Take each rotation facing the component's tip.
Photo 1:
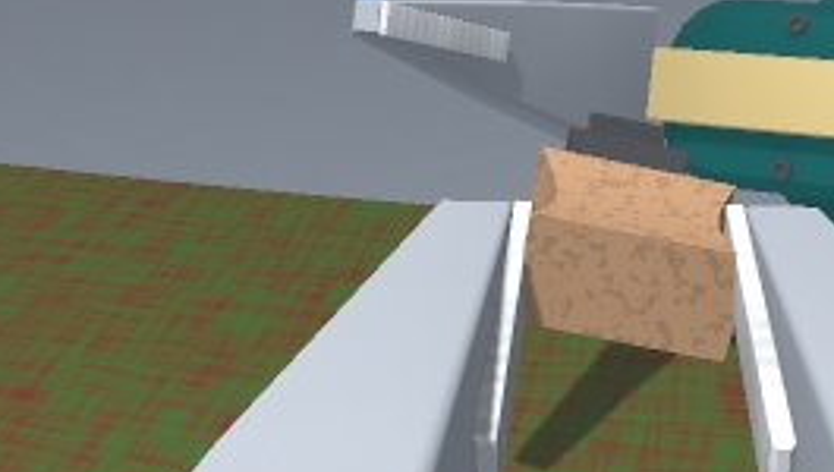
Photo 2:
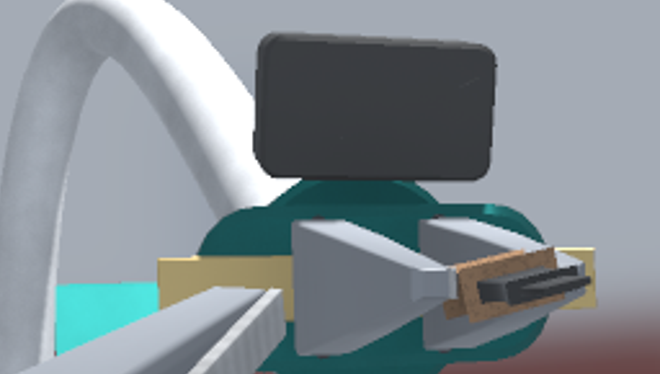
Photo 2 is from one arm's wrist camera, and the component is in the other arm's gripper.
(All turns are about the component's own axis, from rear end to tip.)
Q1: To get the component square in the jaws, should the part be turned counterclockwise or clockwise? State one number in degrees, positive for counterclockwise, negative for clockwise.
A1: -11
